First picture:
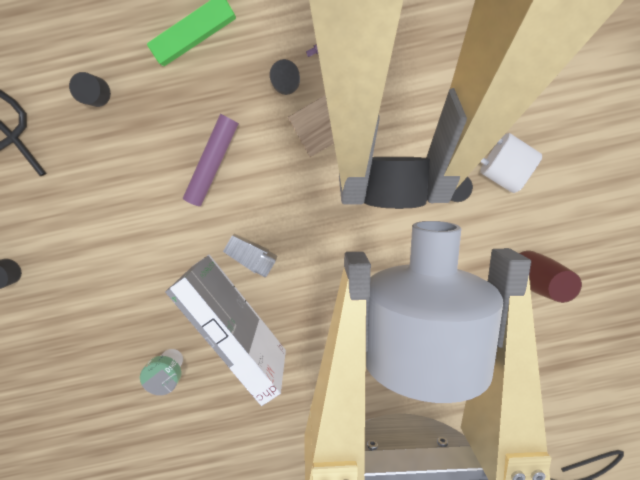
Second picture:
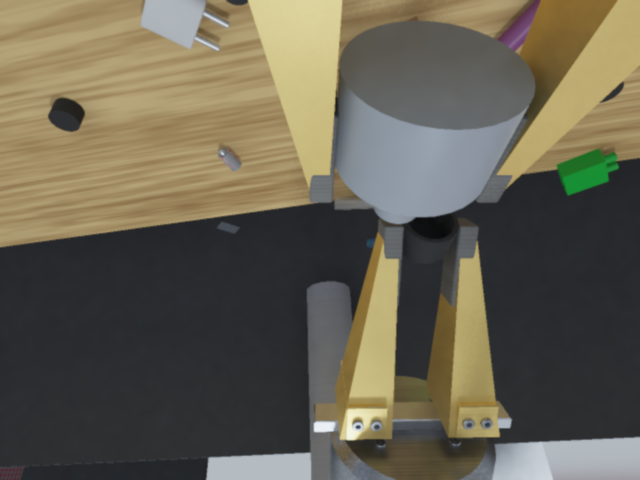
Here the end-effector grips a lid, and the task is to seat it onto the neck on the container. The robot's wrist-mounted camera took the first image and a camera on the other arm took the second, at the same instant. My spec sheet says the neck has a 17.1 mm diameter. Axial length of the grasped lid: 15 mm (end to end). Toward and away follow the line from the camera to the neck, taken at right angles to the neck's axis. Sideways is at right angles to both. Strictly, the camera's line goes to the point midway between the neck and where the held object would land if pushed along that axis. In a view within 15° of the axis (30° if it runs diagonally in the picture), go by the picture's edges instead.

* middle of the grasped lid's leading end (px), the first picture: (394, 202)
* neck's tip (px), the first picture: (436, 226)
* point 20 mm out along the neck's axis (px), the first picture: (441, 170)
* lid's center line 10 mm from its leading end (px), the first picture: (395, 174)
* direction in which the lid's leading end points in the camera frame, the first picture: [0.01, 0.96, 0.28]
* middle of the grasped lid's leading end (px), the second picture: (430, 220)
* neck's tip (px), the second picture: (395, 206)
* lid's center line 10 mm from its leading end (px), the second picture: (424, 234)
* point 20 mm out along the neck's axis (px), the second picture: (386, 237)
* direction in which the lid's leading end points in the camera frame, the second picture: [0.02, -0.57, -0.82]
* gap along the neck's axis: 8.8 mm
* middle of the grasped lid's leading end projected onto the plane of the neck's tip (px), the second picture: (436, 206)
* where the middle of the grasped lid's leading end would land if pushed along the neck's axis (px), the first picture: (392, 226)
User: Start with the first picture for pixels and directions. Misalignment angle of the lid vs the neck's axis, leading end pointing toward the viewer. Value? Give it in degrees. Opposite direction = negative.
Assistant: 0.0
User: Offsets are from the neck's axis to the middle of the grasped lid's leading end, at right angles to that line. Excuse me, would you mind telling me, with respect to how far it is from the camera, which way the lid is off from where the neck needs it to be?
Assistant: Too near the camera
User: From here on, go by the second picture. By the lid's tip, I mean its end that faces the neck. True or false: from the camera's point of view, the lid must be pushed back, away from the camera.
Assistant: False
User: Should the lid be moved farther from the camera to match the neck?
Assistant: No
